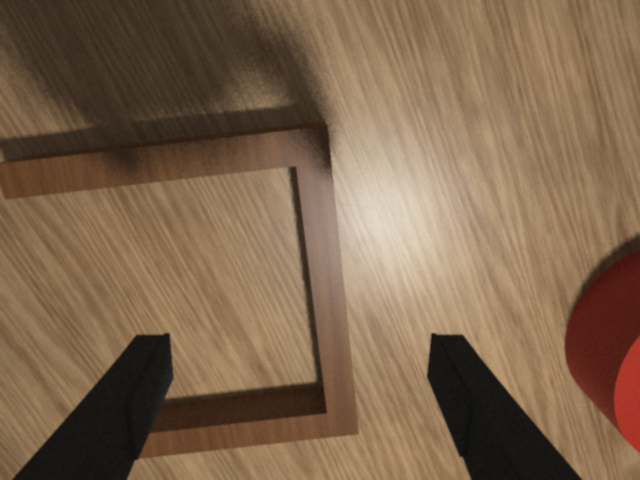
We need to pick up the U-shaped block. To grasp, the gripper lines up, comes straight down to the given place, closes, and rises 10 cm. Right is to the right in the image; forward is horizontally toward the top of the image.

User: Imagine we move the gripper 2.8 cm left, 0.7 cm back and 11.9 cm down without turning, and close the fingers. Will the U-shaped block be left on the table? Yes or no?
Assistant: Yes

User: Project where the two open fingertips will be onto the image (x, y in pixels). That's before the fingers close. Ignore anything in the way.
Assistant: [178, 240] and [315, 241]
